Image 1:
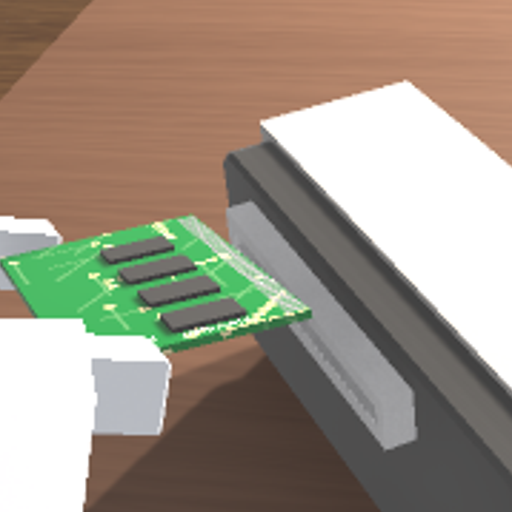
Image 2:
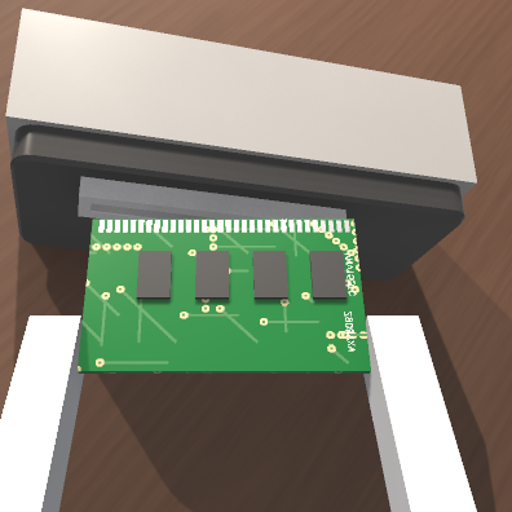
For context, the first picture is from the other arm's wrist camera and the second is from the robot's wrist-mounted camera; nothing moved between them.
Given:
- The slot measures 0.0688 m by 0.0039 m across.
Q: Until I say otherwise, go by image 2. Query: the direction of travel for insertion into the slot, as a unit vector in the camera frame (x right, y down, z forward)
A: [0.00, -0.93, 0.37]
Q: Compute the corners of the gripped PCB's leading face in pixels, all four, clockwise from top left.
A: [97, 218], [349, 218], [348, 222], [98, 222]
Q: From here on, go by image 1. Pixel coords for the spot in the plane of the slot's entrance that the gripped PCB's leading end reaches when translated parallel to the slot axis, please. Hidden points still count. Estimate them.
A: [287, 248]
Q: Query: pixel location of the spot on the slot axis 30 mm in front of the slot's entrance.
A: [151, 366]
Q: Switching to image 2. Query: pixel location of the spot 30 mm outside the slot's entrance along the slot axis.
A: [214, 321]
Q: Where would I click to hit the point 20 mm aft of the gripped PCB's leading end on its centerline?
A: [223, 290]
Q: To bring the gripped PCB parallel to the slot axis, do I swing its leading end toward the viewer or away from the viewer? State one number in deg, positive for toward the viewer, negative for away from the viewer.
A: 4
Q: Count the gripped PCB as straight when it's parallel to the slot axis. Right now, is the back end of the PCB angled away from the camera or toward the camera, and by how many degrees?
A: Toward the camera, 4 degrees
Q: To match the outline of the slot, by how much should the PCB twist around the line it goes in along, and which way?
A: Clockwise, 13°.
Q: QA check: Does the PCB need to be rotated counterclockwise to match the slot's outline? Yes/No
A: No
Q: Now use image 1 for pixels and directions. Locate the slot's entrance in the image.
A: [298, 318]
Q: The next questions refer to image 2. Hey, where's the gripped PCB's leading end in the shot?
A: [223, 220]
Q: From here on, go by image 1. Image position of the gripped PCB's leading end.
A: [246, 260]
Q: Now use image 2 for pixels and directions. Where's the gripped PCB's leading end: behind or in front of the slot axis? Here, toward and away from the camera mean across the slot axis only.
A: In front
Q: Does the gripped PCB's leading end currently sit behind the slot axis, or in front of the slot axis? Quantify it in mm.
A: 15.4 mm in front
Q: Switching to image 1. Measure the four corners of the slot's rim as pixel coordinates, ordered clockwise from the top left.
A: [233, 229], [374, 407], [375, 424], [235, 245]
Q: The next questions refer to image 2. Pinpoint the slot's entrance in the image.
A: [214, 222]
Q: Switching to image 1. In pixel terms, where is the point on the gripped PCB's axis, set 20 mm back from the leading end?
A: [143, 284]
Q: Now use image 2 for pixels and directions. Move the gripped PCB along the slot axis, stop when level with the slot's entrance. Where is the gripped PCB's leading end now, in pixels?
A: [223, 192]
